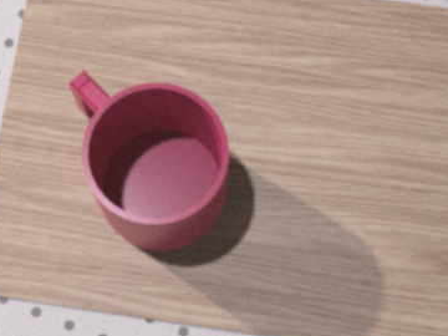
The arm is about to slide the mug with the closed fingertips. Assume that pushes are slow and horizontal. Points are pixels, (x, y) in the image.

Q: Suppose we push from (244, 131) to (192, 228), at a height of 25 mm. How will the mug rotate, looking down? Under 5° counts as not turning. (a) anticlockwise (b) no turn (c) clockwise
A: c
